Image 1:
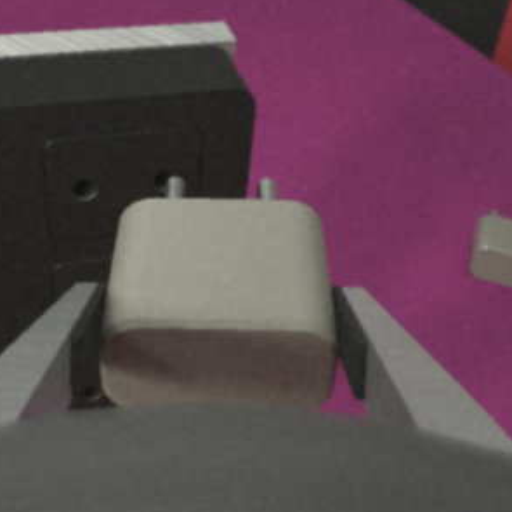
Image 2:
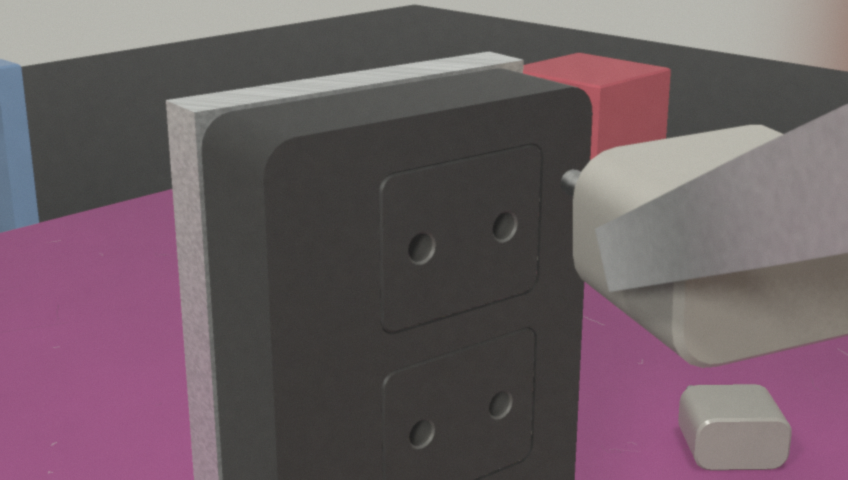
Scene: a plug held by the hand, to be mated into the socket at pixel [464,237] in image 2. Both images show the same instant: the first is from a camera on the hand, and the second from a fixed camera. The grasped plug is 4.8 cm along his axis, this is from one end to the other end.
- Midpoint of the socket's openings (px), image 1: (125, 185)
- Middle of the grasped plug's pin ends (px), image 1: (221, 184)
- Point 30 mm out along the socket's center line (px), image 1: (151, 273)
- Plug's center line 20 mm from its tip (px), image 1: (220, 250)
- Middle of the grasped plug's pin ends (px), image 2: (621, 172)
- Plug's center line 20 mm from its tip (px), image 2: (685, 209)
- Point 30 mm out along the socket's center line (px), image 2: (581, 287)
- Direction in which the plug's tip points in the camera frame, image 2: [-0.35, -0.33, 0.88]
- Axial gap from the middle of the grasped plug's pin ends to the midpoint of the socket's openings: 21.8 mm
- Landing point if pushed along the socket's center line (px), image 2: (534, 145)
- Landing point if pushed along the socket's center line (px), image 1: (195, 127)

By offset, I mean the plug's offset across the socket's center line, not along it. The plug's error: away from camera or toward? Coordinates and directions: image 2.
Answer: Away from the camera.

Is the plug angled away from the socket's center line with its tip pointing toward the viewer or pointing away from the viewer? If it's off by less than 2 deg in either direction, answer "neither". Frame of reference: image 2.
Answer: Away

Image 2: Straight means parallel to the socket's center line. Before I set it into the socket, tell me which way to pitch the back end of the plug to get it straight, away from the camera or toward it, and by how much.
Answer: Away from the camera by 14°

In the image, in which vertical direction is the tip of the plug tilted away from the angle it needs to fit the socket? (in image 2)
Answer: Up

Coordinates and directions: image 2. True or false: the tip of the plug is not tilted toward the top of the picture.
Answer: False

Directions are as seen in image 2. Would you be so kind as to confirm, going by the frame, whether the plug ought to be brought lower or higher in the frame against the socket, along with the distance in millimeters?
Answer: Lower, 20.0 mm

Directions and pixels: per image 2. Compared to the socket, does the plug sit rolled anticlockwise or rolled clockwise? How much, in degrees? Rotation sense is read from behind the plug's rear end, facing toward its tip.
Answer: Anticlockwise, 3 deg

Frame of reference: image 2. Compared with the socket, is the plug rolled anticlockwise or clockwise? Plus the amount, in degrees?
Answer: Anticlockwise, 3 deg

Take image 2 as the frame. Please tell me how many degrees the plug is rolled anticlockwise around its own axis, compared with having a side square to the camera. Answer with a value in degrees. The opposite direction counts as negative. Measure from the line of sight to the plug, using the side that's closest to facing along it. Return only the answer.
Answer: 35
